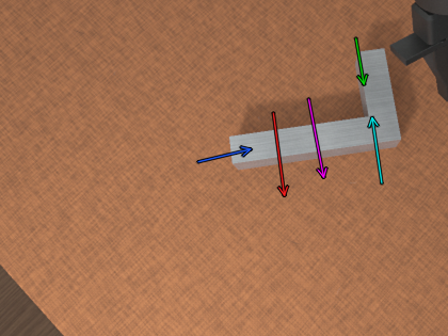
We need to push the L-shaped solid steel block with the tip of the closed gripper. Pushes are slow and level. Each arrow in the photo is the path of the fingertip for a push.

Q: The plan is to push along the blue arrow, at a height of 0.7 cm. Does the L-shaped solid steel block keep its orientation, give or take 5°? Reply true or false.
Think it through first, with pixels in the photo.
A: The push goes from (198, 161) to (250, 149).
In the photo, it goes mostly right.
The center of mass is at (333, 125).
The push's line passes through the center of mass.
Pushing right, through the center of mass, slides it with almost no turn.
Answer: true
